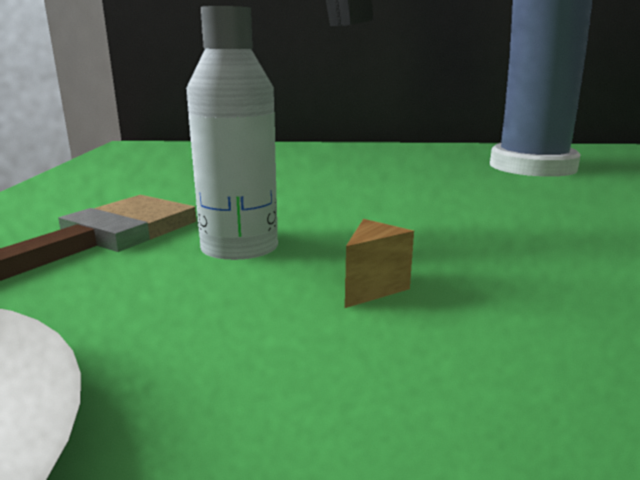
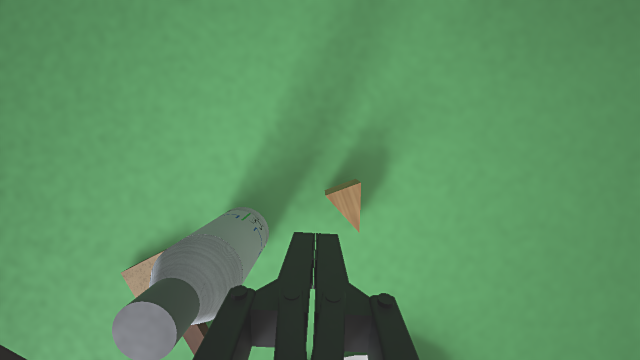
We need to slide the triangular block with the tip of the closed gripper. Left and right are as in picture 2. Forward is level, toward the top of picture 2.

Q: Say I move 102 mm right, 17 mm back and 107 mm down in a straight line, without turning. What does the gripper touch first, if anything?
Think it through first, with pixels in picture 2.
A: Path of the gripper's tip: (315, 246) to (435, 222)
Height above the table: 135 mm to 28 mm
Nothing is in the way.
Answer: Nothing
